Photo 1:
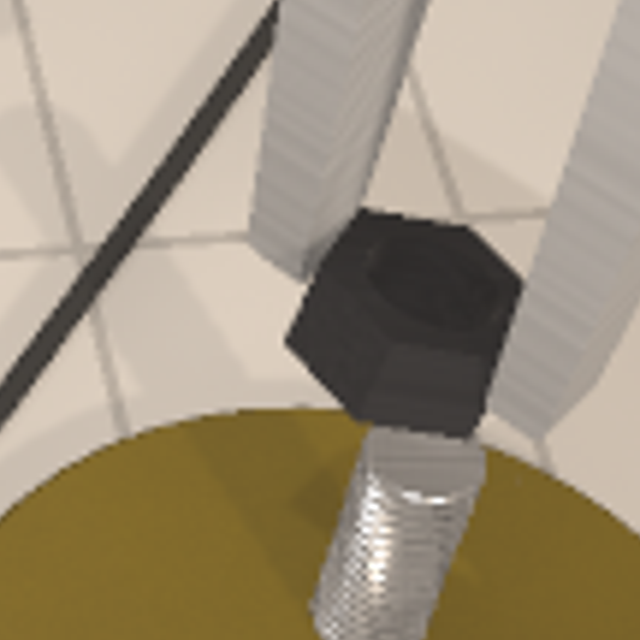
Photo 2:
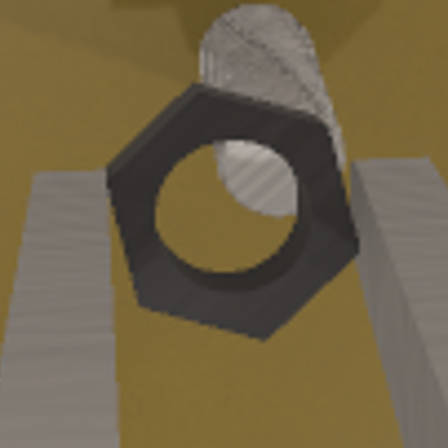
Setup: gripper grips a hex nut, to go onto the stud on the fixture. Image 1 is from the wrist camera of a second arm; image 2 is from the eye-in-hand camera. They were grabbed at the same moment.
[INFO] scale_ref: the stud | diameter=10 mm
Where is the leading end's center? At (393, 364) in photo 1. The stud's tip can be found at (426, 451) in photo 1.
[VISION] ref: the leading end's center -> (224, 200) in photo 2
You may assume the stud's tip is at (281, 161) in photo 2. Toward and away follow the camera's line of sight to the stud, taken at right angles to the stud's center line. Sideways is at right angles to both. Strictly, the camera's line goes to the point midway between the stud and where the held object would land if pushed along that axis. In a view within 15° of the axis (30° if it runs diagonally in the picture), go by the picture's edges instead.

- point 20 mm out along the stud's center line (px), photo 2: (309, 273)
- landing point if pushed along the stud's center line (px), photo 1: (376, 417)
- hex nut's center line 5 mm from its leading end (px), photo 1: (416, 316)

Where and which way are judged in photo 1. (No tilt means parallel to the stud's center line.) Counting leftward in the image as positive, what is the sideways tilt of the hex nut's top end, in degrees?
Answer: -6°

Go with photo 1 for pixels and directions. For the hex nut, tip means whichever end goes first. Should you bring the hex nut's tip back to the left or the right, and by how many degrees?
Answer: The right, 6°
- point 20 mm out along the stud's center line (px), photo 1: (482, 293)
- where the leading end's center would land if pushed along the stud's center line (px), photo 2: (217, 164)
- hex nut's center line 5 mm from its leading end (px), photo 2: (229, 210)

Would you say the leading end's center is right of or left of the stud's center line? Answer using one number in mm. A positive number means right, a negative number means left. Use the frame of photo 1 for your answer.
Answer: -5

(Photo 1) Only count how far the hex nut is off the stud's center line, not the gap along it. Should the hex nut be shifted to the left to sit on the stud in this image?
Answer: No

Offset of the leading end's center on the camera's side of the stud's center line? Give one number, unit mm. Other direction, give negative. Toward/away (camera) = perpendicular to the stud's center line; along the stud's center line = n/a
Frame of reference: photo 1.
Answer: -2

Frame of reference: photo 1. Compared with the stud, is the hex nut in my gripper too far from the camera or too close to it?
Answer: It's too far from the camera.

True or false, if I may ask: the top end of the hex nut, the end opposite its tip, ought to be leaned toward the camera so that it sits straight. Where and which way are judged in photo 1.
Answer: True

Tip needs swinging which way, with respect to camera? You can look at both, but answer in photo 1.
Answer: Away from the camera.
